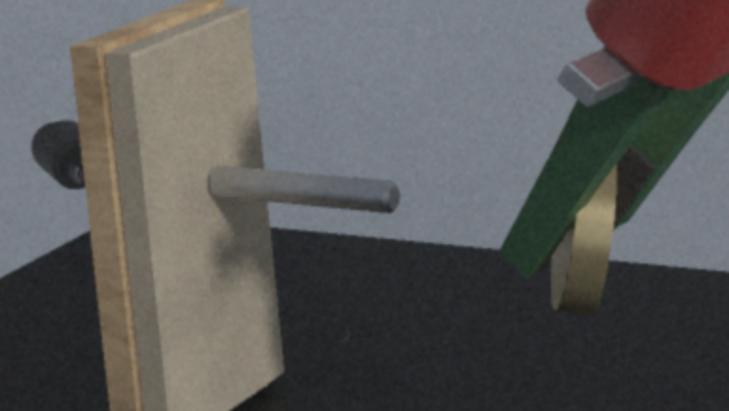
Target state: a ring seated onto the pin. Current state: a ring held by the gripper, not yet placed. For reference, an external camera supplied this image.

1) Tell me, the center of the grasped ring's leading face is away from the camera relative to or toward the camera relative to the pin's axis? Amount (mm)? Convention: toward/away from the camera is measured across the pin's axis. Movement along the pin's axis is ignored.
Away, 2.4 mm
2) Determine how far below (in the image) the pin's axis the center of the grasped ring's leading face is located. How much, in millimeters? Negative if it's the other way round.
2.8
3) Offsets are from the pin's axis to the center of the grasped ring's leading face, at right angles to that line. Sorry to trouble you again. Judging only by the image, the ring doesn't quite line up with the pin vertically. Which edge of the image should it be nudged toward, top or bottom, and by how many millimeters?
Top, 2.8 mm
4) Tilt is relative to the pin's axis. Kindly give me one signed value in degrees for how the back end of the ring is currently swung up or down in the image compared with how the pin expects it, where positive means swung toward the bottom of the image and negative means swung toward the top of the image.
+3°
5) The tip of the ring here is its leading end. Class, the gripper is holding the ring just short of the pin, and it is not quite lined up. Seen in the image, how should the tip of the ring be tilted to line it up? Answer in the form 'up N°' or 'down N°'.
down 3°
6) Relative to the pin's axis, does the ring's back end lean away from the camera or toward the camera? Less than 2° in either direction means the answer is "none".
Away
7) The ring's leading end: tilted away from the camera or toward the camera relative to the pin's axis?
Toward
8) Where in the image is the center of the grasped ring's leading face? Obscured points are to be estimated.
[564, 224]
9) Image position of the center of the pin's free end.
[394, 197]
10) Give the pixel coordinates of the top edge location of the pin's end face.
[395, 185]
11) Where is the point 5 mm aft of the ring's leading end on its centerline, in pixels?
[584, 227]
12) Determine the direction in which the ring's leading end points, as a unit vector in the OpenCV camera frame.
[-0.98, -0.13, 0.13]
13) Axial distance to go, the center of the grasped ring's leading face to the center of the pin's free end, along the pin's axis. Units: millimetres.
47.8 mm
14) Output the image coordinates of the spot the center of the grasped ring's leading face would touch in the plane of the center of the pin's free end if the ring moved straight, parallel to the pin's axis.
[397, 208]
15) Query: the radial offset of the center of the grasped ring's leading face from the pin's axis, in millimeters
3.7 mm
